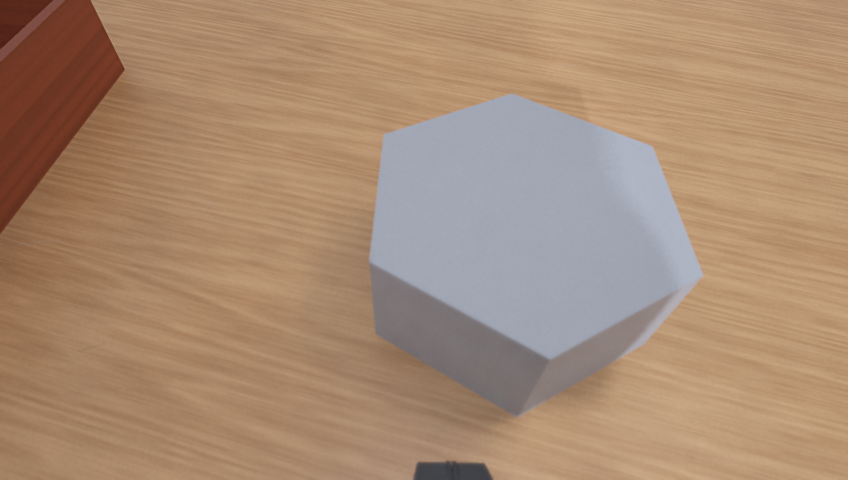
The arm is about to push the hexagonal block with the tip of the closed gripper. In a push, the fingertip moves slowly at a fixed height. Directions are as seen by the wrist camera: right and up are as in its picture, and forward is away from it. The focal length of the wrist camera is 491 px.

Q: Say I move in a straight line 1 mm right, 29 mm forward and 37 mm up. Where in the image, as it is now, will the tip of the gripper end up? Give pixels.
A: [448, 287]

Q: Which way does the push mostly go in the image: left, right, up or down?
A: up

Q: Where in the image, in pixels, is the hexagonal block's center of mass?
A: [514, 240]

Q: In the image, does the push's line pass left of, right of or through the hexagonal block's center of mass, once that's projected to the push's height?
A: Left of it

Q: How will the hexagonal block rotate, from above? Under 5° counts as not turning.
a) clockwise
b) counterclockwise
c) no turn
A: a

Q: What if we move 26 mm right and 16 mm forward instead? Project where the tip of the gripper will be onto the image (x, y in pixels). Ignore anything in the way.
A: [550, 439]
